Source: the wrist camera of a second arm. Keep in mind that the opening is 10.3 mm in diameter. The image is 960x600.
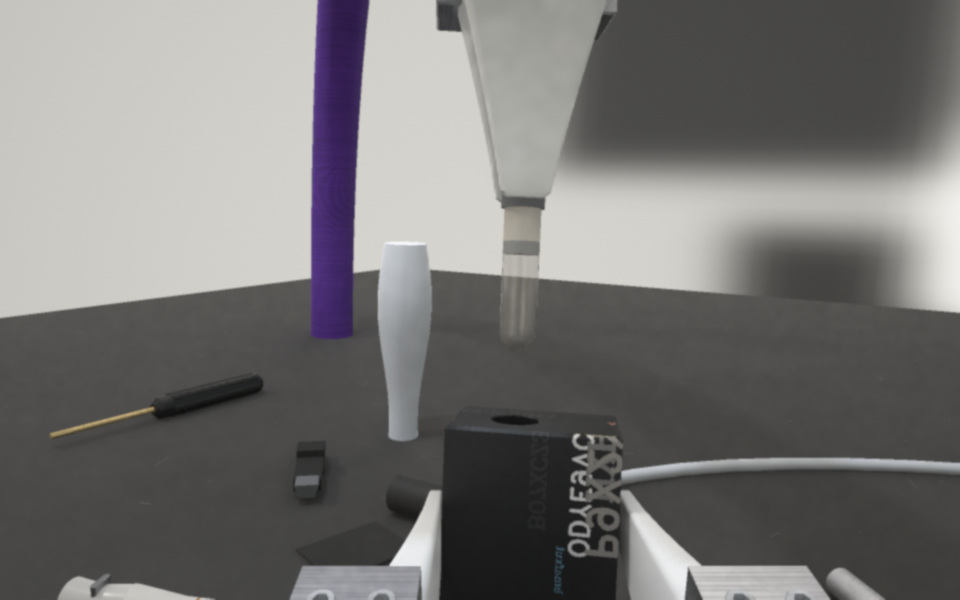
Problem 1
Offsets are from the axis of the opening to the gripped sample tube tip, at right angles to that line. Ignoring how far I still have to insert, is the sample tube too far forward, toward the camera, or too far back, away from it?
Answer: It's too far back.
